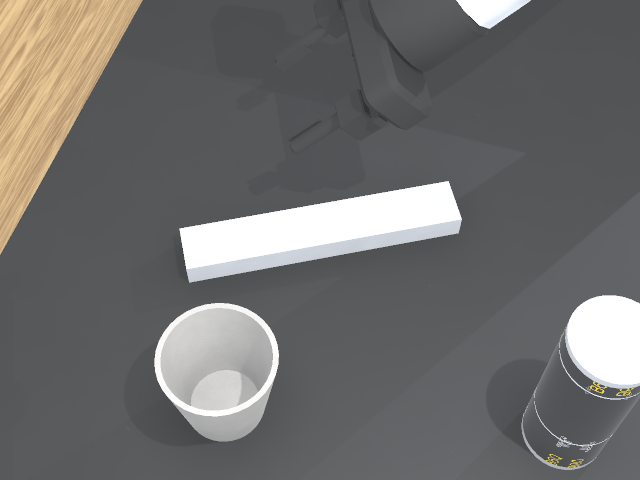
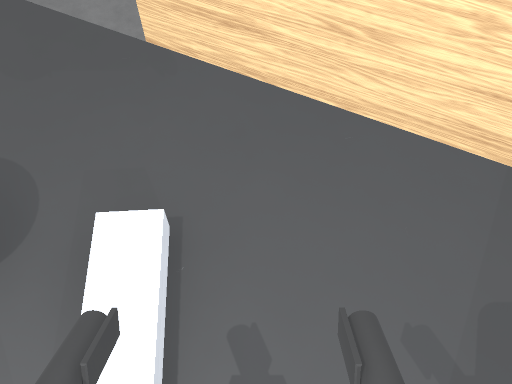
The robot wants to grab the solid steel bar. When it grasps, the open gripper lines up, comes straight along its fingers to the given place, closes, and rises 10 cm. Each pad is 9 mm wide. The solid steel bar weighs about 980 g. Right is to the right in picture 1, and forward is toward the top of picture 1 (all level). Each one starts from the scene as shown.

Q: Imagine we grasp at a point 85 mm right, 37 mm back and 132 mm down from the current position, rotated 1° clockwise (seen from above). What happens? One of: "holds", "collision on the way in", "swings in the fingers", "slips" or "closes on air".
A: collision on the way in

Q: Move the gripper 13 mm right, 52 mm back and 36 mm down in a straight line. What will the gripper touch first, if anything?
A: Nothing

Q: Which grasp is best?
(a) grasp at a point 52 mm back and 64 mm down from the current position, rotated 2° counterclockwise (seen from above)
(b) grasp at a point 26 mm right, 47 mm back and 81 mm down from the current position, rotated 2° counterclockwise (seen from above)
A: (b)

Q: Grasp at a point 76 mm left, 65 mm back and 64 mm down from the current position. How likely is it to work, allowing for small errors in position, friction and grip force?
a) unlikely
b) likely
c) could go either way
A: a

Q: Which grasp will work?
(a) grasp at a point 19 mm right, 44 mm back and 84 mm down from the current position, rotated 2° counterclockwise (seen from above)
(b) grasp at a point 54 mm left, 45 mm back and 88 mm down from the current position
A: (a)

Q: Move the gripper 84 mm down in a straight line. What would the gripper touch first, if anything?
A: The solid steel bar
